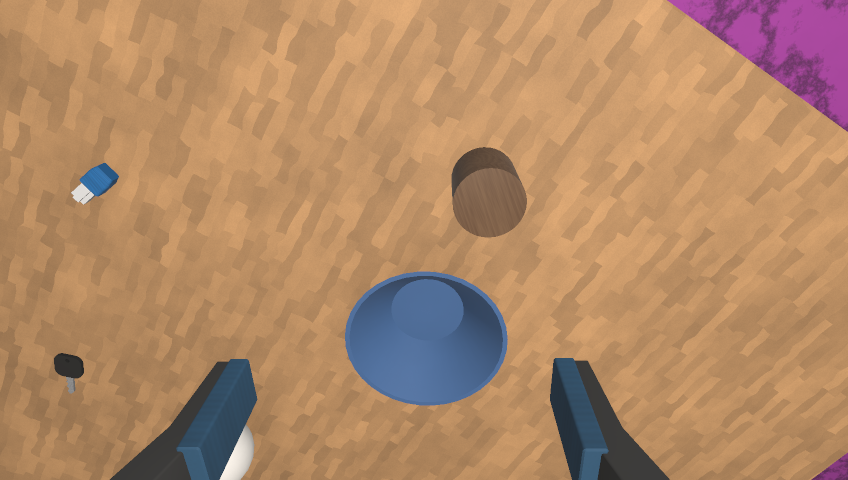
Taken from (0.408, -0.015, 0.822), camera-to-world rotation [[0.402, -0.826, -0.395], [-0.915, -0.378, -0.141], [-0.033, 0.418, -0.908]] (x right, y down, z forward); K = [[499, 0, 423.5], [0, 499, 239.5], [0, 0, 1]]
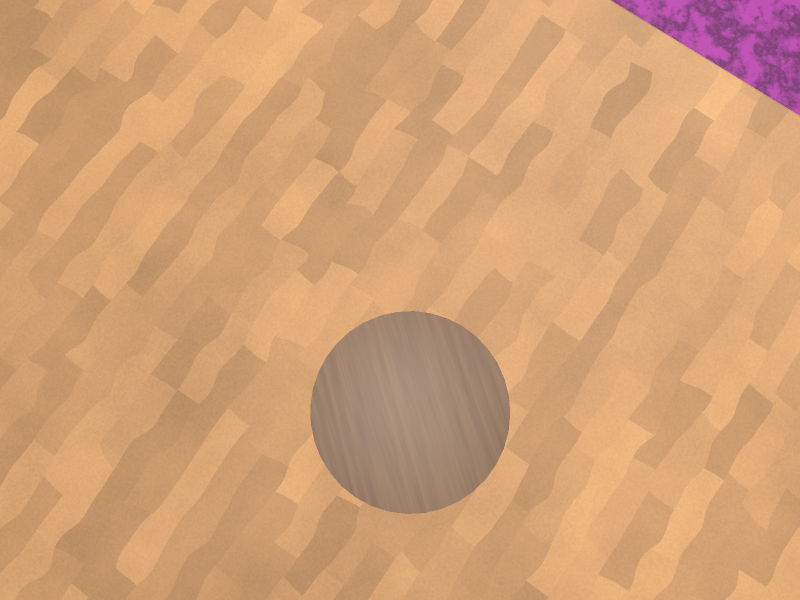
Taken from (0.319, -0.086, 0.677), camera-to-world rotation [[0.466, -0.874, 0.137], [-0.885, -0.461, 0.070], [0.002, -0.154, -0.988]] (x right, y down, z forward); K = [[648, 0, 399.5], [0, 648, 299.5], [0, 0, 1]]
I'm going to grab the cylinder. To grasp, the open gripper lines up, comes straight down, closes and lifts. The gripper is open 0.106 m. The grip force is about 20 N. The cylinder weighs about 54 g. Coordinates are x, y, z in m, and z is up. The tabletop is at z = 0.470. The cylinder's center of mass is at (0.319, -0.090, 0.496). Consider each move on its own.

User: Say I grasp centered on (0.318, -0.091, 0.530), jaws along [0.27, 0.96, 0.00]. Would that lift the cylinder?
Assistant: No

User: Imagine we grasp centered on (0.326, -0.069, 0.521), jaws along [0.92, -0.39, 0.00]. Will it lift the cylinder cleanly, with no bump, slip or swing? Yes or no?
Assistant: No

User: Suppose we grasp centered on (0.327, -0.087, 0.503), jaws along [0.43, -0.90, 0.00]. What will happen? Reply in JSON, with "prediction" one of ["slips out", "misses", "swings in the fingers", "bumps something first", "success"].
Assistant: {"prediction": "success"}
